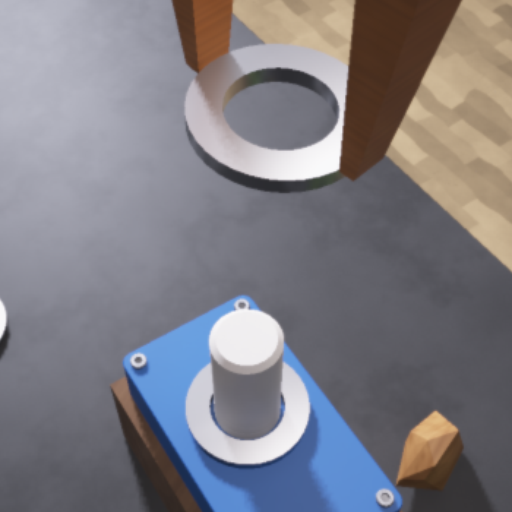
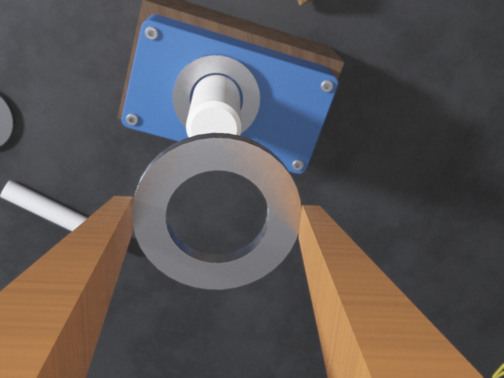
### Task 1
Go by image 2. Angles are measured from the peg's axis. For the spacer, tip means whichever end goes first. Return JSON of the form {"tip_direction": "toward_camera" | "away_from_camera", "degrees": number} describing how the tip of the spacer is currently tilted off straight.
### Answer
{"tip_direction": "away_from_camera", "degrees": 2}

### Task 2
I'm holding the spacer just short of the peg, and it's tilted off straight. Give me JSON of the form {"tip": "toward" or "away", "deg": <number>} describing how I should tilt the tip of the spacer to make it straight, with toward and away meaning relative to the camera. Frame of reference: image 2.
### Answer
{"tip": "toward", "deg": 2}

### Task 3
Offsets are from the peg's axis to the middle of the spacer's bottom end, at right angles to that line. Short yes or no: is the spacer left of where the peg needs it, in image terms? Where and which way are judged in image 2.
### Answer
No

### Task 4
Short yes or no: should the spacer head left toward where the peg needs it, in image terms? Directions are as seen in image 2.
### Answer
Yes

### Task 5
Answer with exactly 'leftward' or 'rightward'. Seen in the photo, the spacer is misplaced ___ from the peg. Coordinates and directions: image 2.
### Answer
rightward

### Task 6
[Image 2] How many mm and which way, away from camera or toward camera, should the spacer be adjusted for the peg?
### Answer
8.4 mm away from the camera.

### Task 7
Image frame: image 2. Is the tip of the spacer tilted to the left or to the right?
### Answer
The tip is tilted to the left.
